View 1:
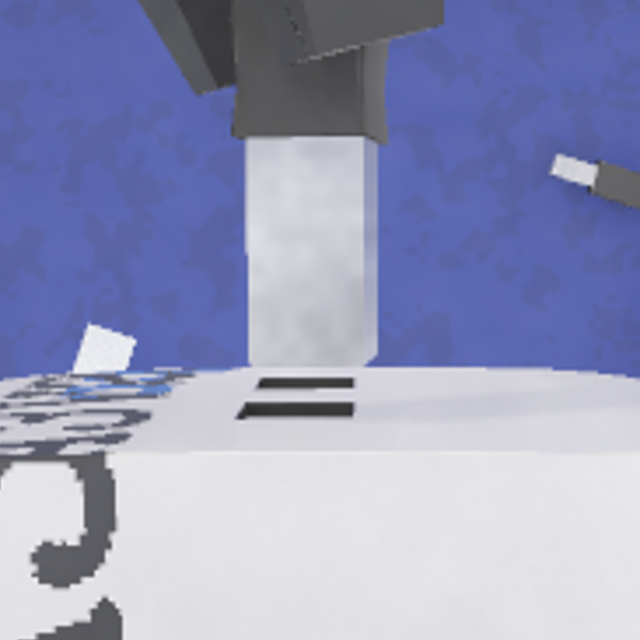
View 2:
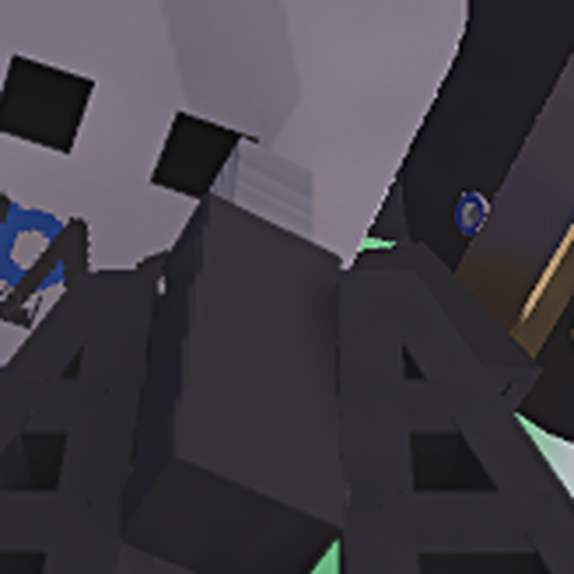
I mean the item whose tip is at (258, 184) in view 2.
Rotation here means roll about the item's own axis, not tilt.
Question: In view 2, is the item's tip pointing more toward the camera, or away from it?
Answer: Away

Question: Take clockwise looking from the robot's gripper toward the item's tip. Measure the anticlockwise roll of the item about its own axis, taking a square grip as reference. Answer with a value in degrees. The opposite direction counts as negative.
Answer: -29.5
